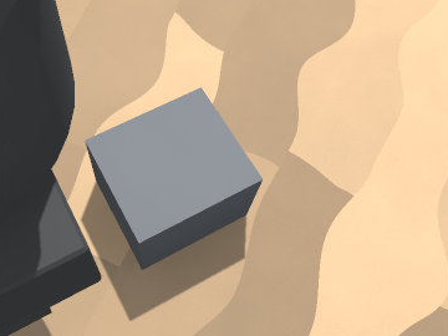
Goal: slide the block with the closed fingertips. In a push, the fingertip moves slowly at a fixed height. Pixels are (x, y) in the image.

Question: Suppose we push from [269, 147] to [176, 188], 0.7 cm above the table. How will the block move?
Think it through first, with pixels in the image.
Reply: In the image, it goes mostly left.
The center of mass is at [171, 180]. Projected to the push's height, it's at [170, 191].
The push's line passes through the center of mass.
Pushing left, through the center of mass, slides it with almost no turn.
Answer: It slides along with almost no turn.
